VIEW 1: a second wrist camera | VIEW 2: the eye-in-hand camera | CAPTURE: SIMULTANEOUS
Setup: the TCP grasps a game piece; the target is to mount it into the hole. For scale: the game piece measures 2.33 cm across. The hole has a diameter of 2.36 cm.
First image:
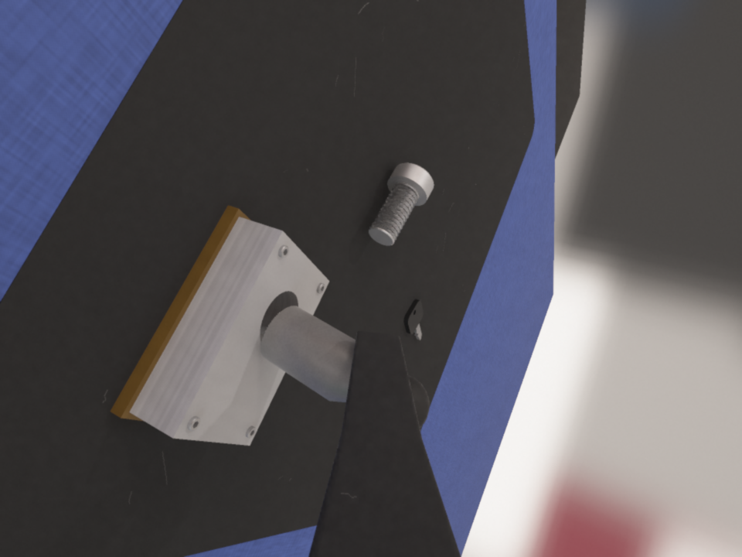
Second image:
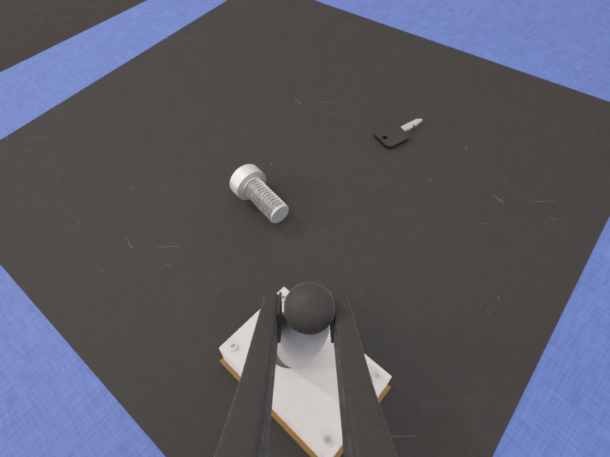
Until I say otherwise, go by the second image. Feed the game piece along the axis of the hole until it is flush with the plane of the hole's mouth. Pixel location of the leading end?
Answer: (298, 347)

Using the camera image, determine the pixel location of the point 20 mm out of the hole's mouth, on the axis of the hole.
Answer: (288, 330)

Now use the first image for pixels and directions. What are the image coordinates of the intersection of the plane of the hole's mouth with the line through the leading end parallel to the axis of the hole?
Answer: (278, 330)

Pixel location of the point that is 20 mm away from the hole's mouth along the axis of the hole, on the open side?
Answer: (323, 338)

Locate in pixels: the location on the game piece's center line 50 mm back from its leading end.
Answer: (389, 398)

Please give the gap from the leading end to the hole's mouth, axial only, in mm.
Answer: 1.6 mm

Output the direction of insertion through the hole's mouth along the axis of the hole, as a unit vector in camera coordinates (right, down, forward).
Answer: [-0.88, -0.30, 0.37]

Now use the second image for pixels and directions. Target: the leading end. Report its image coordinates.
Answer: (297, 345)

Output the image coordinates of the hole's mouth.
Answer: (289, 345)

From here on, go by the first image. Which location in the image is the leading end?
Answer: (281, 332)

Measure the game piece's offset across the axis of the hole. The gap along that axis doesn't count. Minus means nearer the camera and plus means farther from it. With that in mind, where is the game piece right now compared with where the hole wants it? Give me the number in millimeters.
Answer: +2.1 mm

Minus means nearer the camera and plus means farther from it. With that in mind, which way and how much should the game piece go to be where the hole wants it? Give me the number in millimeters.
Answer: -2.1 mm

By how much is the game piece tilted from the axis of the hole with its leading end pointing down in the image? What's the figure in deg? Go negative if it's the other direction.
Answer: -7

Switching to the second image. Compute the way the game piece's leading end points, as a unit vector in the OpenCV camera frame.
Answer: [-0.10, 0.54, 0.83]

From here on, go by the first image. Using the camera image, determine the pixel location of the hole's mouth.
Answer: (280, 320)

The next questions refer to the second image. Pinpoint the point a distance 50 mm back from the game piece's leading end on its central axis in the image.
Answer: (308, 311)

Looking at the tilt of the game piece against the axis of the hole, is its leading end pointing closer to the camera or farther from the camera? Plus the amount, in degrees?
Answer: Farther, 5°

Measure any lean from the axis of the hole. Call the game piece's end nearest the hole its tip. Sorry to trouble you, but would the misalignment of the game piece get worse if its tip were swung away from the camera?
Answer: Yes

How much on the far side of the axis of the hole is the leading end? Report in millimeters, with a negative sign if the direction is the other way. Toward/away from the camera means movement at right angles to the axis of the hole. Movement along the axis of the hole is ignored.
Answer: -1.2

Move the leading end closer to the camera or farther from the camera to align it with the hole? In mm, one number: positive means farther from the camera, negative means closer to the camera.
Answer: 1.2

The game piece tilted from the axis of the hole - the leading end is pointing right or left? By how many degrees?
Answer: Left, 6°

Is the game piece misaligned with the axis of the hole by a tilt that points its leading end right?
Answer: No
